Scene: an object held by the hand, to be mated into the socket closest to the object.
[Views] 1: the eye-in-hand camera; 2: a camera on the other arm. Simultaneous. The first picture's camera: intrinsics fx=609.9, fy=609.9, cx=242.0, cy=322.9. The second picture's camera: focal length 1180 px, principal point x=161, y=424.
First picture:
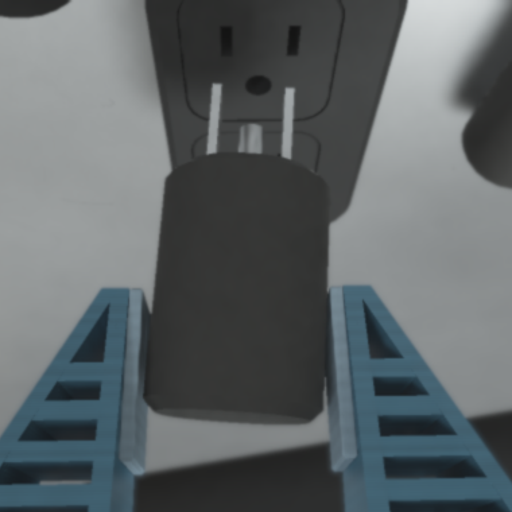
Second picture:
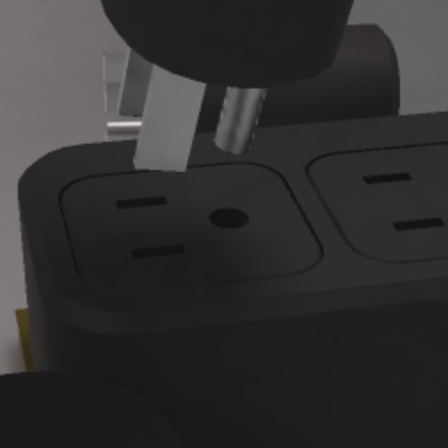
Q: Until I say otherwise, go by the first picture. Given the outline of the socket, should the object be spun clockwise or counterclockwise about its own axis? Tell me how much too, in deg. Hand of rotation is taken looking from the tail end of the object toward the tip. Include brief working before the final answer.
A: Across its tip, its midline runs from x=215, y=109 to x=290, y=113
Matched to the socket, that would run from x=215, y=109 to x=290, y=113
So it's rolled about 0°
Answer: 0 deg
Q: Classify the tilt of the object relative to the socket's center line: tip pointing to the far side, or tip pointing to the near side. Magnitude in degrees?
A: 10 deg to the near side
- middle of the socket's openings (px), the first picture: x=259, y=62
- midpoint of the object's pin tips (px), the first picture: x=252, y=111
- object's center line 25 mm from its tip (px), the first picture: x=244, y=236
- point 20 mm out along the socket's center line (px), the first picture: x=262, y=144
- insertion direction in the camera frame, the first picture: [-0.02, -0.92, 0.40]
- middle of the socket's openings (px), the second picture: x=187, y=222
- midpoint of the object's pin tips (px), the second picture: x=188, y=144
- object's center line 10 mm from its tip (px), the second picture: x=204, y=73
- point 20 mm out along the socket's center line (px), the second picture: x=190, y=84
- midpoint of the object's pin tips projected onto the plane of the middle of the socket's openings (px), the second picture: x=186, y=228
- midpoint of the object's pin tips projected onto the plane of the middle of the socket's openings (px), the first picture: x=251, y=61
